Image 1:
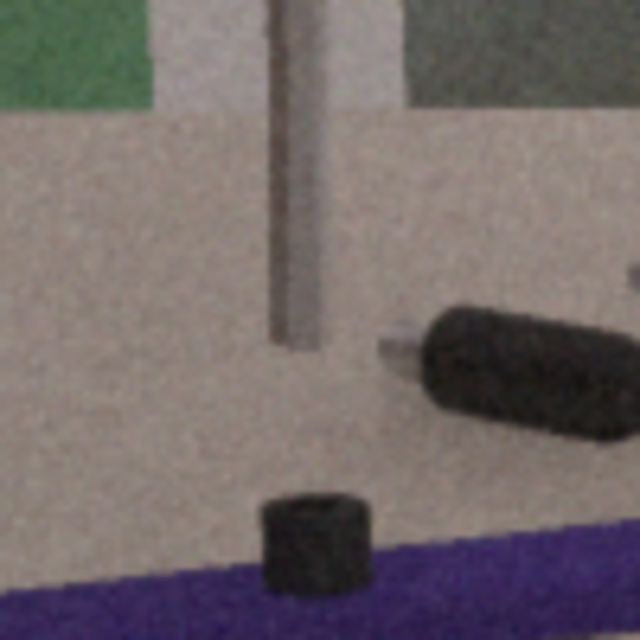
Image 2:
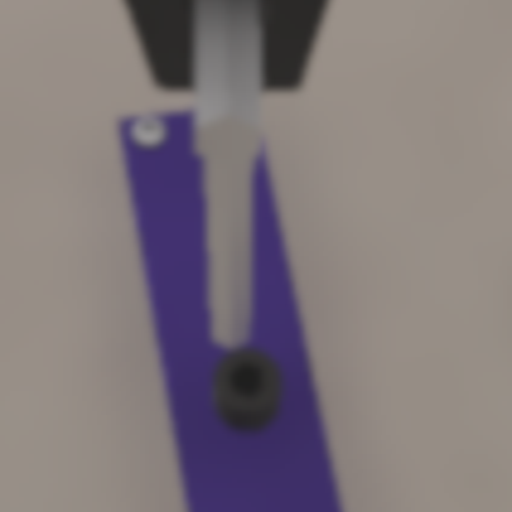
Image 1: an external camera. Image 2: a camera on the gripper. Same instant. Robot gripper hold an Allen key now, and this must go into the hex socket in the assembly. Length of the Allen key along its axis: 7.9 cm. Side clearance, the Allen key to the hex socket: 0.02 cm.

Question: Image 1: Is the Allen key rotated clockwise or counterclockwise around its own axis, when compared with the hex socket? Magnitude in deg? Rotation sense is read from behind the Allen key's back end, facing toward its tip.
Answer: Can't tell exactly from this view: probably between 20° clockwise and 10° counterclockwise. I'd look again from closer, or from another side.
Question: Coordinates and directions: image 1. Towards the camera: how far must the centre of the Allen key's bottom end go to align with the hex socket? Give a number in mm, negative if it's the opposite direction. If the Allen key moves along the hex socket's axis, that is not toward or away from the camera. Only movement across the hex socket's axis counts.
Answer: 3
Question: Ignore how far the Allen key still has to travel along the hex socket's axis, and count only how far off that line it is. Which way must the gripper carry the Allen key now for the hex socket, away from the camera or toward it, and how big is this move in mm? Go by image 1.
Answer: Toward the camera, 3 mm.
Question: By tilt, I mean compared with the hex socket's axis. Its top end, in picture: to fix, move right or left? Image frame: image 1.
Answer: left
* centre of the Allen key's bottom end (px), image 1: (299, 345)
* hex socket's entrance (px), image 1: (314, 505)
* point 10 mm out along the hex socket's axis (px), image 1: (310, 416)
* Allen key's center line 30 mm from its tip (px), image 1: (298, 72)
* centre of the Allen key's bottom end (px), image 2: (231, 331)
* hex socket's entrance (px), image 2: (247, 379)
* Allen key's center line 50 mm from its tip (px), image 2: (228, 102)
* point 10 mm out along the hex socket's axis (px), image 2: (248, 351)
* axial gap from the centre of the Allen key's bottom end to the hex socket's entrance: 17 mm
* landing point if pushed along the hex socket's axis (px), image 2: (231, 381)
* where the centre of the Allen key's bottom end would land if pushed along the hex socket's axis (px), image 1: (307, 500)
